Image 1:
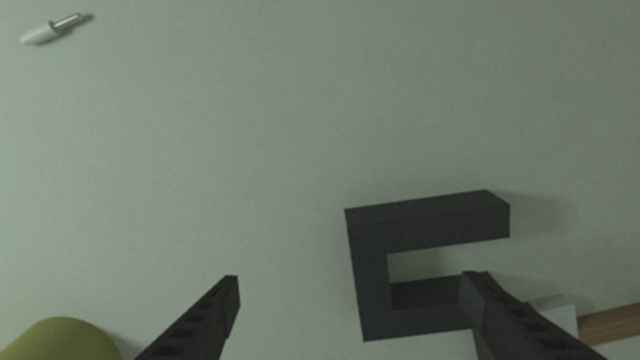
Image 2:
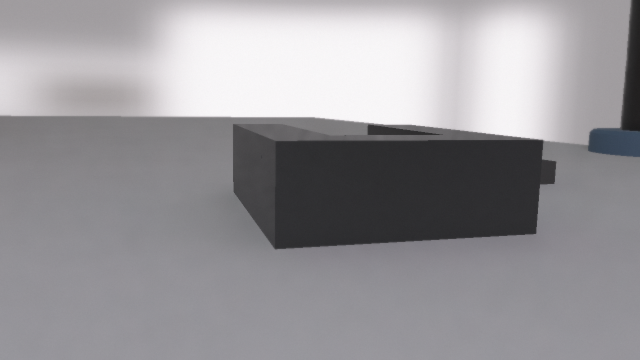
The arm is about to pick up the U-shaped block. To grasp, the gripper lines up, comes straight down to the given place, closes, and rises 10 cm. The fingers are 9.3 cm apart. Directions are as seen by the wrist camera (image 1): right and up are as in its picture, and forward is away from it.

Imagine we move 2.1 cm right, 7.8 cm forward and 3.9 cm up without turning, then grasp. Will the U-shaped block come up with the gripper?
No.

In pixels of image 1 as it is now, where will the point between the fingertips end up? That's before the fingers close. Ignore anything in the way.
[371, 189]

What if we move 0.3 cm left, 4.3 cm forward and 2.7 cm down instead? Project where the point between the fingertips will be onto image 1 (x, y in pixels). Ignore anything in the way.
[337, 311]

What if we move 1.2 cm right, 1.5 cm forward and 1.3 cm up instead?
[372, 248]

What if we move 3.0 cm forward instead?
[344, 268]

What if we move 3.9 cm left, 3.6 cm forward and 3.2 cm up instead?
[269, 206]

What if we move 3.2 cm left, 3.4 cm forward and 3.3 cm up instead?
[281, 203]

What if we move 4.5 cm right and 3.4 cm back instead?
[500, 323]
